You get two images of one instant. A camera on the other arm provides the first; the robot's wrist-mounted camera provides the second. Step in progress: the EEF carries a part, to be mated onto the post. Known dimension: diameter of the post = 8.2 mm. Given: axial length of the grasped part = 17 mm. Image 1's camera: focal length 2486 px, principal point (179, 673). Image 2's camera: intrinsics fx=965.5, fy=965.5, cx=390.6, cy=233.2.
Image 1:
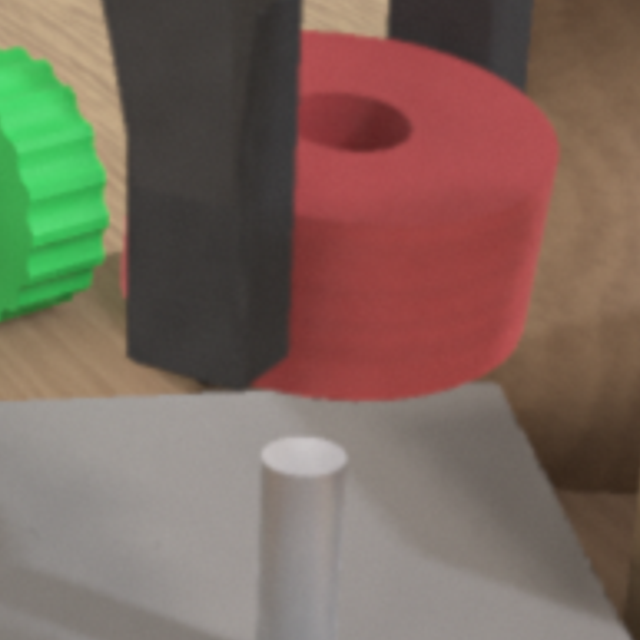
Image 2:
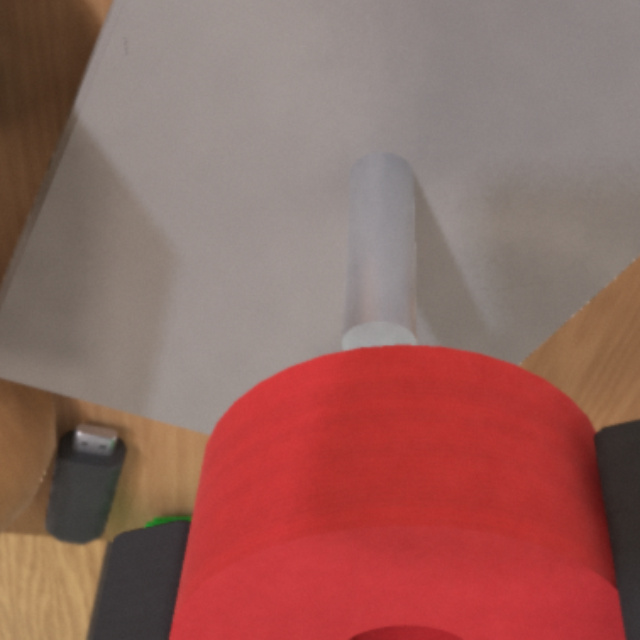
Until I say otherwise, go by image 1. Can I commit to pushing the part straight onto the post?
Not yet. Swing the part's back end 5 degrees left and 6 degrees away from the camera, pivoting on its leading end. Move the part 5 mm away from the camera. Then slide it straight on.
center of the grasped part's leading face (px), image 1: (322, 293)
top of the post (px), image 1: (304, 456)
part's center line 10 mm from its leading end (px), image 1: (336, 194)
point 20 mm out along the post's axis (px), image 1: (312, 262)
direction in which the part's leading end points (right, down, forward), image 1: [-0.09, 0.78, 0.62]
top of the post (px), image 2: (379, 344)
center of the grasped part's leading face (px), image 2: (403, 482)
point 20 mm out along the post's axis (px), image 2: (376, 515)
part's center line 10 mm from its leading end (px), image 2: (404, 581)
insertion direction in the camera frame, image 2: [0.00, -0.73, 0.68]
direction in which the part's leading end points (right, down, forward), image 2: [0.00, -0.63, 0.78]
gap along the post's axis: 19 mm
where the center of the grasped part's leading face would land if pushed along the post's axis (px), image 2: (402, 318)
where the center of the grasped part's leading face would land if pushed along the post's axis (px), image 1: (313, 481)
